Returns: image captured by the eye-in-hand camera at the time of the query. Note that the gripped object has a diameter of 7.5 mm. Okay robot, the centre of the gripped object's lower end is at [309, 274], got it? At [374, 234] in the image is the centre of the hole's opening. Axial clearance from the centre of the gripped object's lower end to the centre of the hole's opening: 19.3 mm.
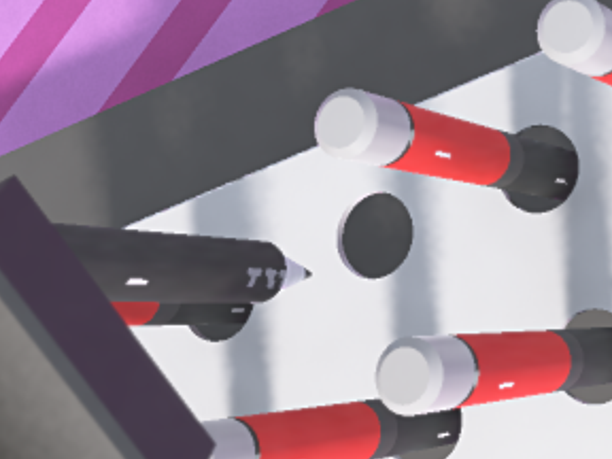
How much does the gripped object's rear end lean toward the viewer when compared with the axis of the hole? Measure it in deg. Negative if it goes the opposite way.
0.4
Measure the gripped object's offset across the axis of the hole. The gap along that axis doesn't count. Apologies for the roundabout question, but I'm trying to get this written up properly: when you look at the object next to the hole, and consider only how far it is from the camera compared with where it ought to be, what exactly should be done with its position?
Move it farther from the camera
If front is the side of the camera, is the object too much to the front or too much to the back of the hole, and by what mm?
Too much to the front, 1.7 mm.
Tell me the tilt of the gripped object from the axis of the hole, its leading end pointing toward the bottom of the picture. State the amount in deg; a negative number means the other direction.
0.4
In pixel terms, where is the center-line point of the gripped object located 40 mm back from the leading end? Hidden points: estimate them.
[111, 264]
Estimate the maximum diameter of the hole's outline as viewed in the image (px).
88 px
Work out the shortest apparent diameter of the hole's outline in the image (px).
76 px
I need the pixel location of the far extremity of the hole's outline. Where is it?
[336, 232]
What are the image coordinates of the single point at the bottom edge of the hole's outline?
[369, 279]
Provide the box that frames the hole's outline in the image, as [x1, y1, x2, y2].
[336, 191, 413, 279]
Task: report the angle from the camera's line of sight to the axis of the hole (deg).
28.5 degrees
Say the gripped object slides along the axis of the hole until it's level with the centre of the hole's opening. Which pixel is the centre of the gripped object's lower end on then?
[380, 276]
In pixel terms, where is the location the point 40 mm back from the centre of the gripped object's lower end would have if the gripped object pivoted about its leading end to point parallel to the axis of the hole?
[108, 267]
